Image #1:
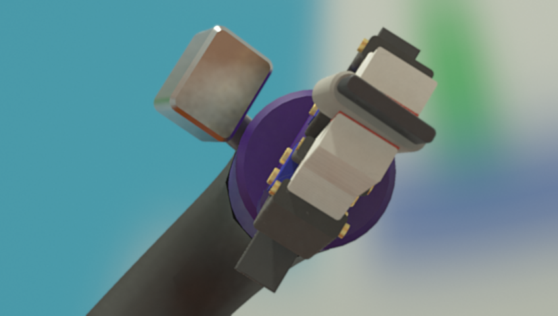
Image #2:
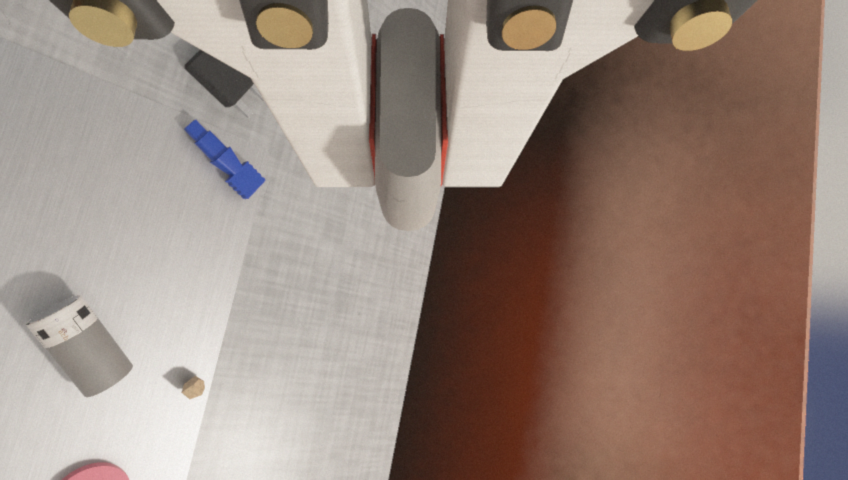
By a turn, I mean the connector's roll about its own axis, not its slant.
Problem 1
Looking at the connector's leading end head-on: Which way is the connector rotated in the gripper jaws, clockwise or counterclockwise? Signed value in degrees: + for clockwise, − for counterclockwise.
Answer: -0.5
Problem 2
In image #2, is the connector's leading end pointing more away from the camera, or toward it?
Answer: away
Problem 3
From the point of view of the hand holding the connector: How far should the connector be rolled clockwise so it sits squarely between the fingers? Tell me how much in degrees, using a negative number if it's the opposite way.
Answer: -0.5
